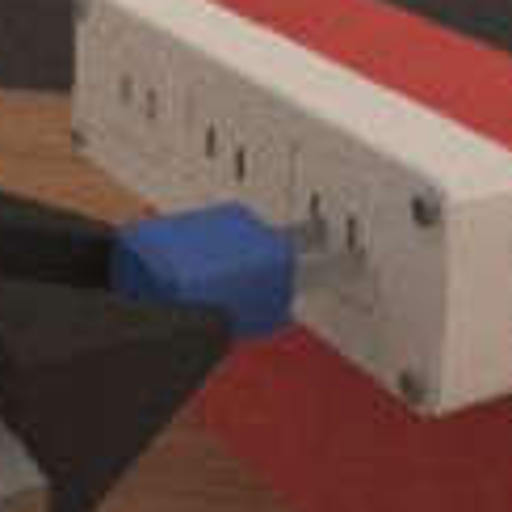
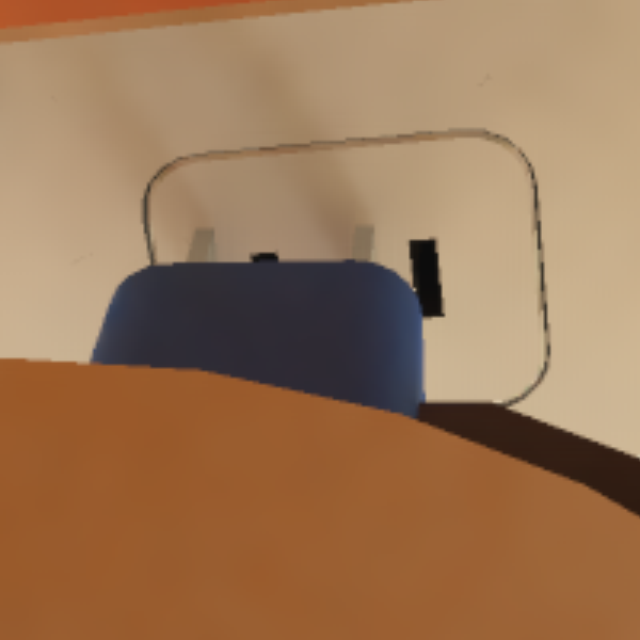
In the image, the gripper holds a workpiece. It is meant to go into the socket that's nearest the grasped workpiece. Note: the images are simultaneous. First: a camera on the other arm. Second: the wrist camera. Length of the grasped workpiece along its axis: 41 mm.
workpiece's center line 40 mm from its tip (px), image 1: (137,290)
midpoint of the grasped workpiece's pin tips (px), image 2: (287,261)
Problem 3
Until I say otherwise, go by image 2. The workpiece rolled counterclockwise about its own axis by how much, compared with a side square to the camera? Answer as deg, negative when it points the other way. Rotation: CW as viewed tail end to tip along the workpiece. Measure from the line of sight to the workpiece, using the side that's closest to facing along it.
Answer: 12
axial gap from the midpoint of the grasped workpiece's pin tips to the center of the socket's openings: 0.0002 m
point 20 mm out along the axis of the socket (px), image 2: (332,413)
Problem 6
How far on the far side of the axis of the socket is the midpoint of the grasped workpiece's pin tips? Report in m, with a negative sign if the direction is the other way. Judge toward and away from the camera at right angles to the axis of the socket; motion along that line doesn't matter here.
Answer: -0.0015
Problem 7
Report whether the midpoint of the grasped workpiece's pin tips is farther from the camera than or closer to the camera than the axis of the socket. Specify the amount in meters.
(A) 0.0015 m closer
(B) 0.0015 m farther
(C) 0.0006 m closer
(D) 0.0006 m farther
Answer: A
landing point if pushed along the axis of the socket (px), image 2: (287,260)
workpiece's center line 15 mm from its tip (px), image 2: (270,352)
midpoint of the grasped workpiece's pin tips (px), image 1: (344,246)
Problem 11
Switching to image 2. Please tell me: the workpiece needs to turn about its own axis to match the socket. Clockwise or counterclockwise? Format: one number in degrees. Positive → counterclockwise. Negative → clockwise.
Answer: 4
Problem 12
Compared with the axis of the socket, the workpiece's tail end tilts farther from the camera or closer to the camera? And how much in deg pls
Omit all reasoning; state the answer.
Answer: 0°
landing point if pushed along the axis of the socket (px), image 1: (344,246)
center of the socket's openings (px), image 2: (347,285)
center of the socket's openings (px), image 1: (332,223)
